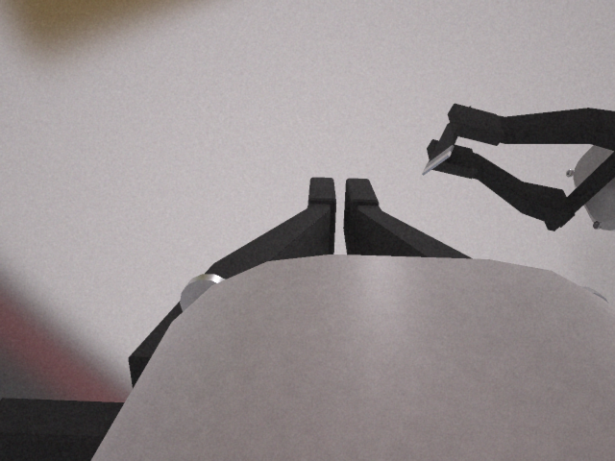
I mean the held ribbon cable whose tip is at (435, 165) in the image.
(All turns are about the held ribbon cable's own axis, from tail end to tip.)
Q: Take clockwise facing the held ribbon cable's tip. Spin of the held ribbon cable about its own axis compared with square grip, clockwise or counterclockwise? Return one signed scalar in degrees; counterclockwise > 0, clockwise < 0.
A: -19
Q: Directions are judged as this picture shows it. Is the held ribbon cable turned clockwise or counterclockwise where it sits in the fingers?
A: Clockwise
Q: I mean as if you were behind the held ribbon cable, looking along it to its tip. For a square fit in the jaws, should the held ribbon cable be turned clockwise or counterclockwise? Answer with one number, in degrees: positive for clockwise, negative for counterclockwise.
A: 19
